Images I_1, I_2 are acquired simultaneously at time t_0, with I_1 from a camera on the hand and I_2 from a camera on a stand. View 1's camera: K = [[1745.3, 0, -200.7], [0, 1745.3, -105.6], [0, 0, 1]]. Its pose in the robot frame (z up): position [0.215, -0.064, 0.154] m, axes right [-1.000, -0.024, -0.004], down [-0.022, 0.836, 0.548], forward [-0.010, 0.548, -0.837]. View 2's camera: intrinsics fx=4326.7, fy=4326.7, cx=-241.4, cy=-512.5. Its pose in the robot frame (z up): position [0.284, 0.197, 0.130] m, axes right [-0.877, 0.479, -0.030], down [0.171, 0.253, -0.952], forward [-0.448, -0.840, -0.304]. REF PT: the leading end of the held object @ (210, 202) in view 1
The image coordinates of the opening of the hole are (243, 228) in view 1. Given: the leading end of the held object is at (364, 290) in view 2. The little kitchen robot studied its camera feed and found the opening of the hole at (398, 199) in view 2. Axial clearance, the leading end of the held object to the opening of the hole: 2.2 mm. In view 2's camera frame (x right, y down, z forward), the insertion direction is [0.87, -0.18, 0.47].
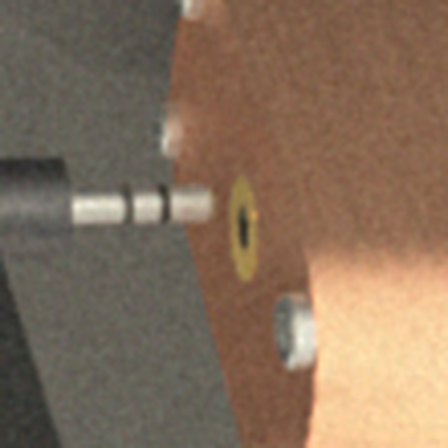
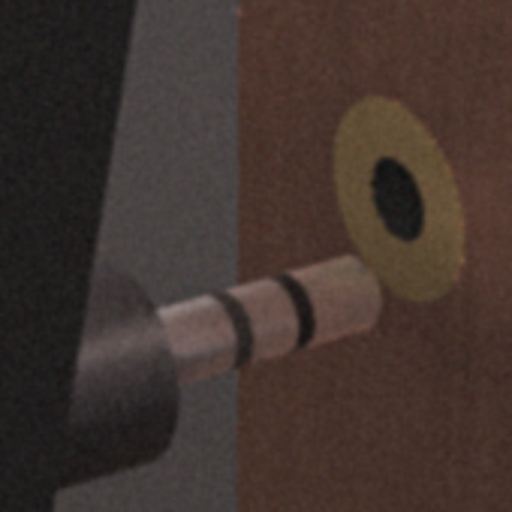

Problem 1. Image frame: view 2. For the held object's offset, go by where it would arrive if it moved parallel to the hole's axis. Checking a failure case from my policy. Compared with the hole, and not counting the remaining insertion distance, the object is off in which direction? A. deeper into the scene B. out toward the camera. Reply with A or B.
A
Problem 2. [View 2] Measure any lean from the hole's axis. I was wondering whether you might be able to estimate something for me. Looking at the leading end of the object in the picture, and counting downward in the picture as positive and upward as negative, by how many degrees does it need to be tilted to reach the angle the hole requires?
-2°
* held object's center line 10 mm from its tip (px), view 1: (105, 205)
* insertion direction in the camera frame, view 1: [1.00, 0.00, 0.00]
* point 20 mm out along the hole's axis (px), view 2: (42, 313)
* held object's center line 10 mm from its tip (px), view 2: (190, 340)
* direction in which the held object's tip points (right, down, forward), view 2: [0.86, -0.14, 0.48]
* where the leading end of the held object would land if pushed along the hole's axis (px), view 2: (402, 278)
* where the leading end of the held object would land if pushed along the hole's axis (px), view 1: (234, 202)
